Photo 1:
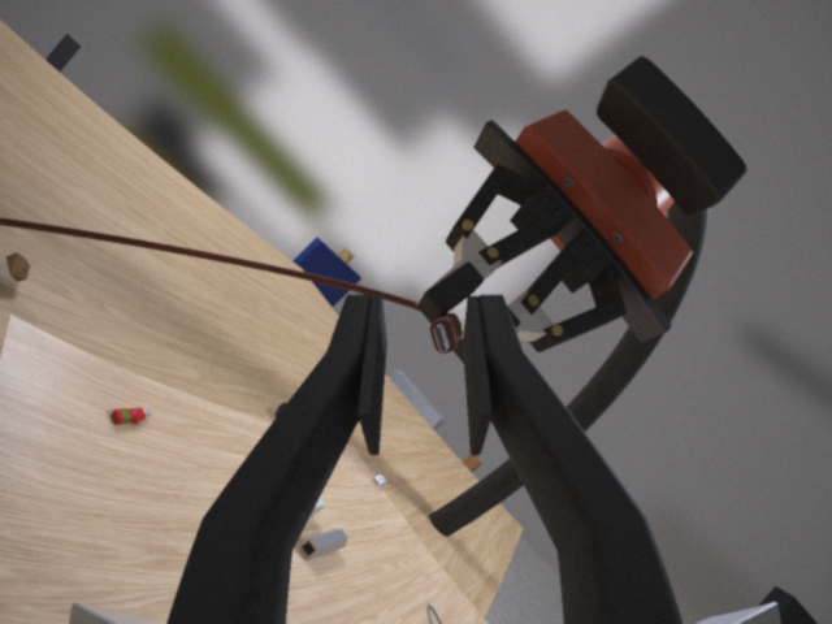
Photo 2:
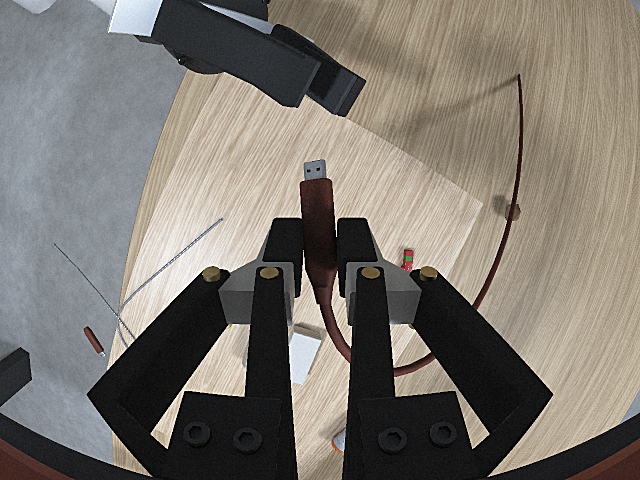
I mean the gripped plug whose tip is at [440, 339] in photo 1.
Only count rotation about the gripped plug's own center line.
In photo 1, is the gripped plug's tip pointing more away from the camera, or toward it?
toward

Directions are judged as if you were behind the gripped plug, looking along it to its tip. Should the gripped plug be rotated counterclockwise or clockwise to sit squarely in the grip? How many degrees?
24° clockwise

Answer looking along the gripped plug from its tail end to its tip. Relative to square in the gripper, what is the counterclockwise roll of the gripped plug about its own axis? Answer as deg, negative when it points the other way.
24

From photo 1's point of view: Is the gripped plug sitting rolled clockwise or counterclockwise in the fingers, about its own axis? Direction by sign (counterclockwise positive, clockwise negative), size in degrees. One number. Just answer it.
-24

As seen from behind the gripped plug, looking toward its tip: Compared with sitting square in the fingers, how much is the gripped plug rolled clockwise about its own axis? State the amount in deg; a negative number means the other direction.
-24
